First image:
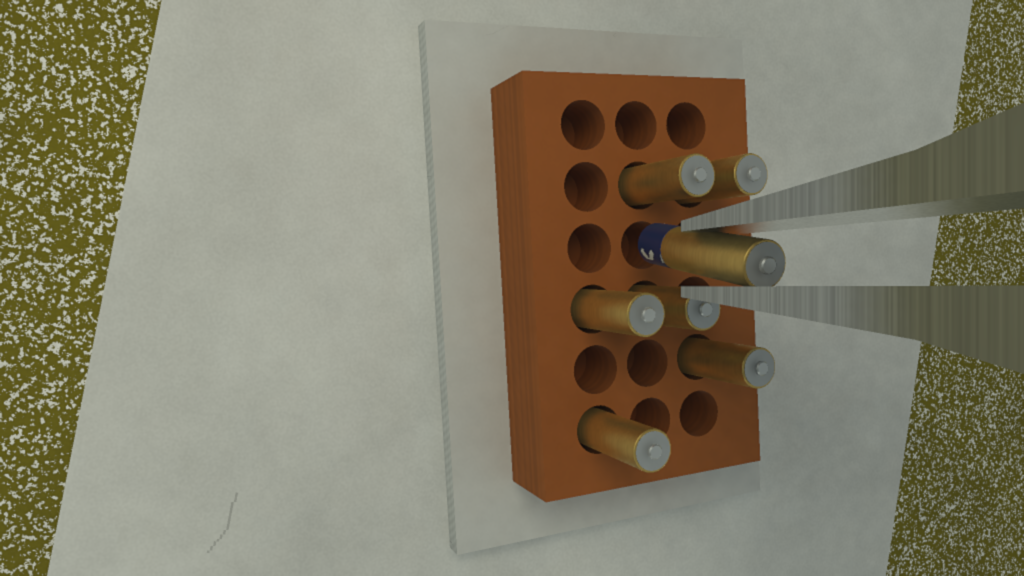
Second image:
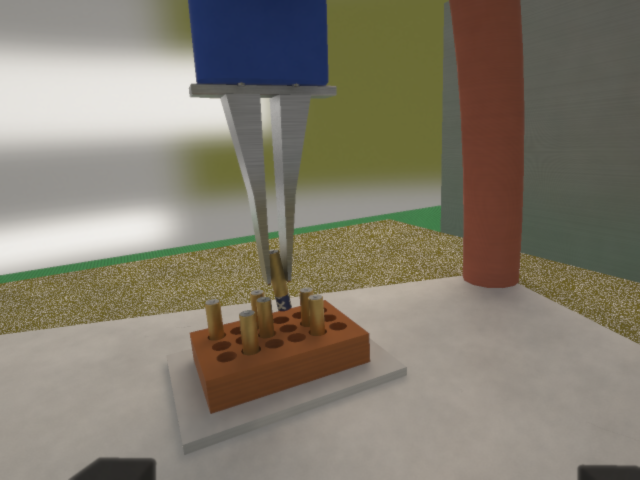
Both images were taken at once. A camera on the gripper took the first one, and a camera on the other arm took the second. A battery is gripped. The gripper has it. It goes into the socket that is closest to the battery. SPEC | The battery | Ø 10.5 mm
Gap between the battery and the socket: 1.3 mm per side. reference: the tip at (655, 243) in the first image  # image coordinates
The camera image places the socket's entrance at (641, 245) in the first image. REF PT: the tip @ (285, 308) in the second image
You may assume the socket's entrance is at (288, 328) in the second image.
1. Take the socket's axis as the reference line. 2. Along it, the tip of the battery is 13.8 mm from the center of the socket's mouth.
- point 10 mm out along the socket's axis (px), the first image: (662, 244)
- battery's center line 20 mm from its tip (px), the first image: (699, 251)
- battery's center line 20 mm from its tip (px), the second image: (279, 283)
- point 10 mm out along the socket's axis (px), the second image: (287, 315)
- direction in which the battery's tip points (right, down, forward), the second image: [0.19, 0.95, 0.24]
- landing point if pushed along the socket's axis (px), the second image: (286, 325)
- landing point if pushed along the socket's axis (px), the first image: (627, 244)
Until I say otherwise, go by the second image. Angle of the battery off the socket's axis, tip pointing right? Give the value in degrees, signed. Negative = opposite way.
8
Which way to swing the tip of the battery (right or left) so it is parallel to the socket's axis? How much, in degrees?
8 degrees left
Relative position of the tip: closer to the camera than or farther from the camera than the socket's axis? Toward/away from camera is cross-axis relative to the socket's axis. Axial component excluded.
farther
